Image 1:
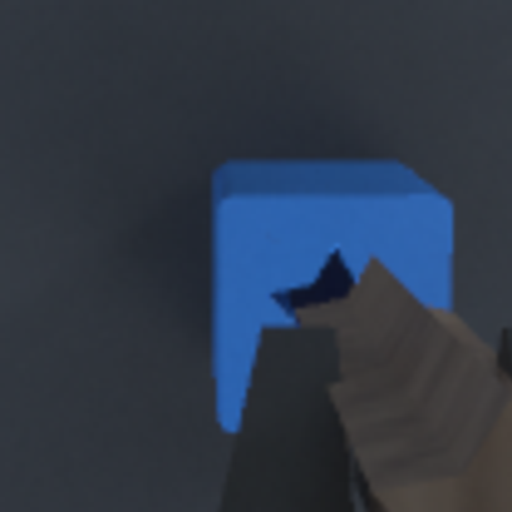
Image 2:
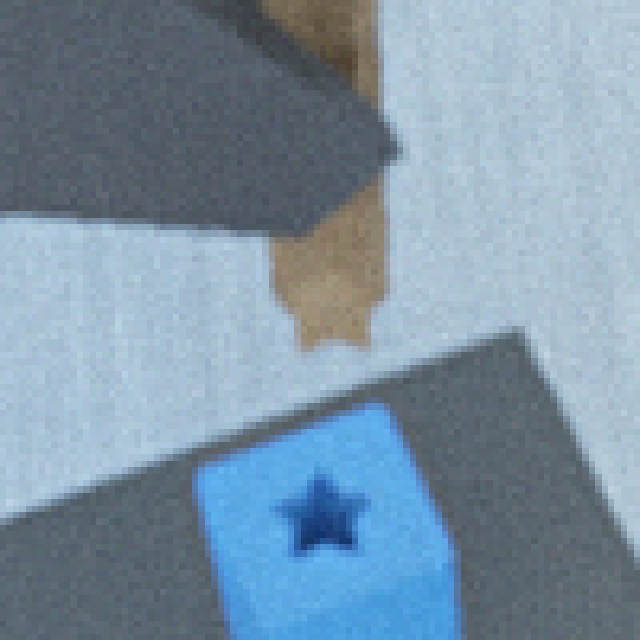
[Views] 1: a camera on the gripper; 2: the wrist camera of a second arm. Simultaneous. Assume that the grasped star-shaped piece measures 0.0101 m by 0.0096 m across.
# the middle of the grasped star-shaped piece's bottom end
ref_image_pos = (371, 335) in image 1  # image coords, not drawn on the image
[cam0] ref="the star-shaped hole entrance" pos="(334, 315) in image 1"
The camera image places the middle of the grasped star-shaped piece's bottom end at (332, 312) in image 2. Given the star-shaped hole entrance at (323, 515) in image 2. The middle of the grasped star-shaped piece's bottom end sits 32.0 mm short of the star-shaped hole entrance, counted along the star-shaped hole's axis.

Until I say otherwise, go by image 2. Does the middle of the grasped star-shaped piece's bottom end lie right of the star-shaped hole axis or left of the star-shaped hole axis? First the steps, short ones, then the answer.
Tip at (332, 312), star-shaped hole at (323, 515)
Gap along the axis ≈ 32.0 mm
Pushed straight in, it lands at (358, 504)
Its miss has a component of 37.0 px right
Scale that way ≈ 10.79 px/mm
Offset = 37.0 / 10.79 = 3.4 mm
So: Right

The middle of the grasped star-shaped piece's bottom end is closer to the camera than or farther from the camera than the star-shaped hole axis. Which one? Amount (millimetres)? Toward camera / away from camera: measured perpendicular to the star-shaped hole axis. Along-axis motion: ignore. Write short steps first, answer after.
Tip at (332, 312), star-shaped hole at (323, 515)
Gap along the axis ≈ 32.0 mm
Pushed straight in, it lands at (358, 504)
Its miss has a component of 6.0 px farther from the camera
Scale that way ≈ 9.31 px/mm
Offset = 6.0 / 9.31 = 0.6 mm
So: Farther, 0.6 mm
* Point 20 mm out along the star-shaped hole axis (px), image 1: (353, 357)
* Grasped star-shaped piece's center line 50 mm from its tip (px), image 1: (472, 484)
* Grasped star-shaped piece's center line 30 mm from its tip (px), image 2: (316, 84)
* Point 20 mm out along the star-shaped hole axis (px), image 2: (305, 401)
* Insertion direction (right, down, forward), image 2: [0.00, 0.40, 0.92]
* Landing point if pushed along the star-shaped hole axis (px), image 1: (337, 271)
